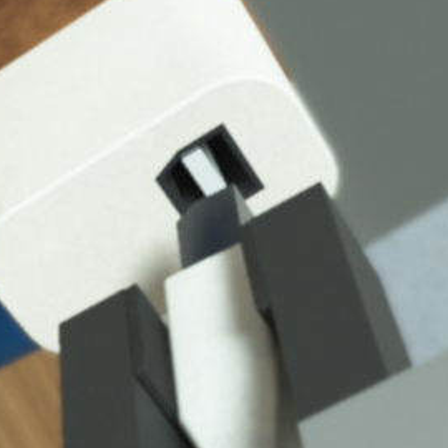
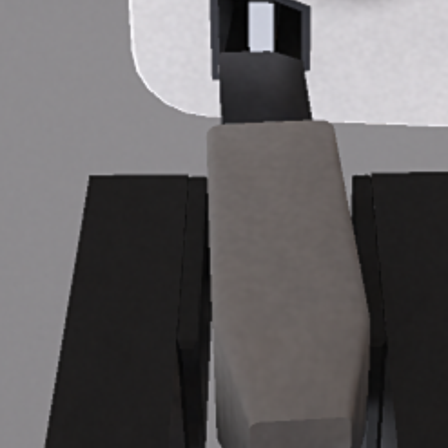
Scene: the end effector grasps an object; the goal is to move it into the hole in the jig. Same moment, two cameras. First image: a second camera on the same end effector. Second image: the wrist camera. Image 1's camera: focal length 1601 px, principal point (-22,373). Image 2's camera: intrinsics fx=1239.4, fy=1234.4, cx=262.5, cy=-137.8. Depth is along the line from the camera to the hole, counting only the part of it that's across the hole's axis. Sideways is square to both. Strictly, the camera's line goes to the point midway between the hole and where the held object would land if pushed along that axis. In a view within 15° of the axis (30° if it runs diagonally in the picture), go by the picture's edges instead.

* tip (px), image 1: (219,224)
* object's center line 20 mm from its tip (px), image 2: (277,248)
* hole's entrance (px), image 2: (260,36)
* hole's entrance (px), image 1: (207,178)
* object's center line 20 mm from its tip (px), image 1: (240,348)
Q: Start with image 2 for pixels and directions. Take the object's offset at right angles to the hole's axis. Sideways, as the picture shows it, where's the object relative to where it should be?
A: Too far right
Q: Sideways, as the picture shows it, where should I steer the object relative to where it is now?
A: Further left
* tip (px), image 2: (261,87)
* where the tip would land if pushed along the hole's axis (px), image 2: (269,36)
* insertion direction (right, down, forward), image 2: [0.09, -0.41, 0.91]
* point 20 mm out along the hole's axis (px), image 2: (238,172)
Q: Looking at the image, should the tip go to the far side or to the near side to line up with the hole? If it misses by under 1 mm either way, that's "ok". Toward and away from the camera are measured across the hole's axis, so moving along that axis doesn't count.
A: ok
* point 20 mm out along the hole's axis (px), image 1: (253,281)
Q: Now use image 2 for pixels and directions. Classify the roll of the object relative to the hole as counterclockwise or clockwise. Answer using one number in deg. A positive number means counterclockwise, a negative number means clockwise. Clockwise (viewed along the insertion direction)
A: 0
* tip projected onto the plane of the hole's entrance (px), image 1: (200,183)
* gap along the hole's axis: 8 mm
